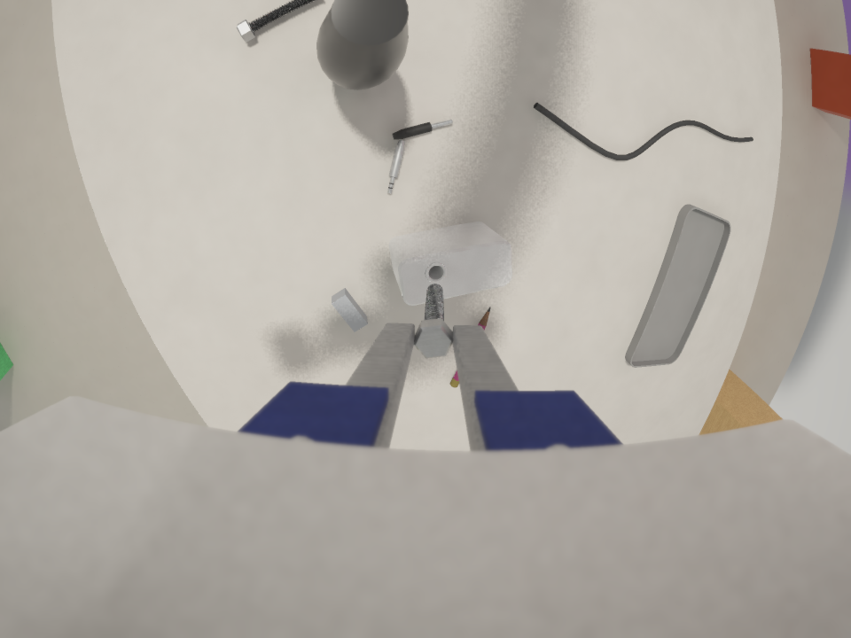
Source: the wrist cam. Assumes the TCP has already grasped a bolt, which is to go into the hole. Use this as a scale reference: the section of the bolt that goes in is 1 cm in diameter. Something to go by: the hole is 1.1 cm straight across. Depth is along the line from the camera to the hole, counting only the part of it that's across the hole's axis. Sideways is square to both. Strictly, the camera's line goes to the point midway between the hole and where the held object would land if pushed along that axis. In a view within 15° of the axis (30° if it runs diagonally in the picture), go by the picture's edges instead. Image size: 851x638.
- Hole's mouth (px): (436, 273)
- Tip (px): (435, 291)
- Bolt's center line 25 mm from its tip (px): (434, 307)
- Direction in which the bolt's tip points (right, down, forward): [0.03, -0.42, 0.91]
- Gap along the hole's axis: 43 mm
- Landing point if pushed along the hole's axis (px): (420, 264)

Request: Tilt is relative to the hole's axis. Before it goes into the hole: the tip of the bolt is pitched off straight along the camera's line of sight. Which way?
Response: Away from the lens

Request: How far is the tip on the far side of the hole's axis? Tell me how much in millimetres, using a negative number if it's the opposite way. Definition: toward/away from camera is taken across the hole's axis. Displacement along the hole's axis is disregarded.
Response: -12

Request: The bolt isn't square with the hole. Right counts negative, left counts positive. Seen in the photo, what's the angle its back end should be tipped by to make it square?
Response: -10°

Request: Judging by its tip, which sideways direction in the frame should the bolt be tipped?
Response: Left
